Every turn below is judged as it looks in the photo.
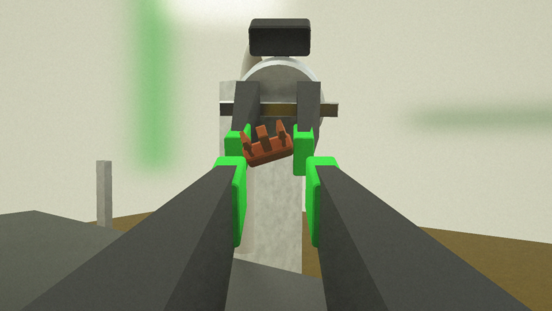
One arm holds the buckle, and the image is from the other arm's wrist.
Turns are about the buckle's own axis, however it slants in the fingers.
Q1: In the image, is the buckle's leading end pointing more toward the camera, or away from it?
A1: toward

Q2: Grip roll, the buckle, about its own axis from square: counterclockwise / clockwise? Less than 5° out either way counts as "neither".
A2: counterclockwise

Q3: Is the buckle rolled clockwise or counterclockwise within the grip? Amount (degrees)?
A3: counterclockwise, 18°
